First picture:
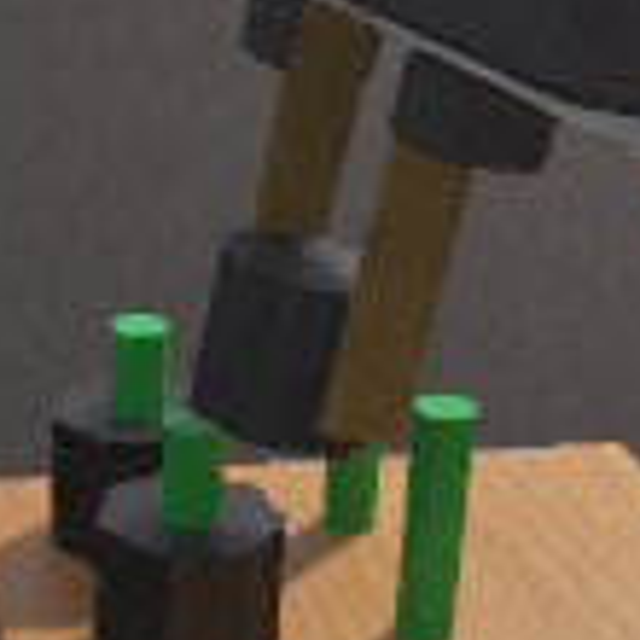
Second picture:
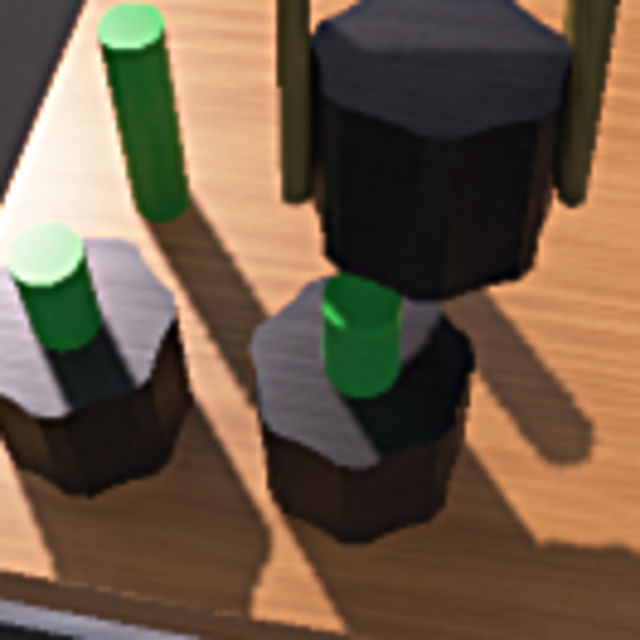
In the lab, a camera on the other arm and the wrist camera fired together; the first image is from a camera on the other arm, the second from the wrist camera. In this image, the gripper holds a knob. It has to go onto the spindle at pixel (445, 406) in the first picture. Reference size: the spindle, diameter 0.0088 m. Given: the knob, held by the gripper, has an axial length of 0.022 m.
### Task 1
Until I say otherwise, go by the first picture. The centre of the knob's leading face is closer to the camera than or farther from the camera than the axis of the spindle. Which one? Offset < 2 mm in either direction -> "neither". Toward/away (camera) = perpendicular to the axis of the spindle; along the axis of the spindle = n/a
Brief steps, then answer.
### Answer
The first picture: leading end at [280, 418], spindle at [445, 406]
The second picture: leading end at [430, 217], spindle at [412, 58]
Let g be the gap along the axis, d the offset away from the first picture's camera, and s the offset to the right in the first picture
s ≈ -22.3 mm
In the first picture it looks -3.8 mm out along the axis: 0.92 g + 0.39 d + 0.02 s = -3.8
In the second picture it looks 2.8 mm across the axis (right is positive): -0.89 d + 0.45 s = 2.8
Solving: g = 2.5 mm, d = -14.4 mm
So: Closer

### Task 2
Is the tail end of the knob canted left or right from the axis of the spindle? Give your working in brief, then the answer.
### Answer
Leading end at [280, 418]
20 mm back along its center line: [314, 278]
If it were straight, that would be at [289, 278]
The difference has a component of 24.8 px right
At about 7.66 px/mm, that's 24.8 / 7.66 = 3.2 mm
Its tail end leans asin(3.2 / 20) = 9° that way, so its leading end points left
So: Right

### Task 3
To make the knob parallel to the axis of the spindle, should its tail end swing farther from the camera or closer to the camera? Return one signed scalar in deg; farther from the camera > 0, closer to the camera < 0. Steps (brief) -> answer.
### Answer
If it were straight, the knob would be seen about 66° from end-on
It's seen about 71° from end-on
Its tail end leans 71 - 66 = 5° farther from the camera, so its leading end points closer to the camera
So: -5

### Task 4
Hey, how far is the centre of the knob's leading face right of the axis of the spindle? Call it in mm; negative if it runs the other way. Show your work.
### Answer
Leading end at [280, 418], spindle at [445, 406]
Gap along the axis ≈ 2.4 mm
Pushed straight on, it lands at [279, 434]
Its miss has a component of 163.7 px left
Scale that way ≈ 7.33 px/mm
Offset = 163.7 / 7.33 = 22.3 mm
So: -22.3
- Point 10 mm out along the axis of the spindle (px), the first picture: [452, 340]
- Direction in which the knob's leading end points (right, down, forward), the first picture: [-0.20, 0.93, 0.32]
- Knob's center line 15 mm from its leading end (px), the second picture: [437, 110]
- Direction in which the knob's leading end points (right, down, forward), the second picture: [0.00, 0.65, 0.76]
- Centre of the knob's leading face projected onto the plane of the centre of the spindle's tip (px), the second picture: [429, 230]

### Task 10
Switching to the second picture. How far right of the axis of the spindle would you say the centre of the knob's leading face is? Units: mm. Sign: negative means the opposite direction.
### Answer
3.1

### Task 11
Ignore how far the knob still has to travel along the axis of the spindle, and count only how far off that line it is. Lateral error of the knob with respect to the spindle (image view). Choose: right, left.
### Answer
Right

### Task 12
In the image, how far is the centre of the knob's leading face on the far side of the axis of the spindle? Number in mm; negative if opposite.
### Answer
-26.3

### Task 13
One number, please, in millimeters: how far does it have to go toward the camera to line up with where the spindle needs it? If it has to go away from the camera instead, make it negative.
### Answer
-26.3 mm
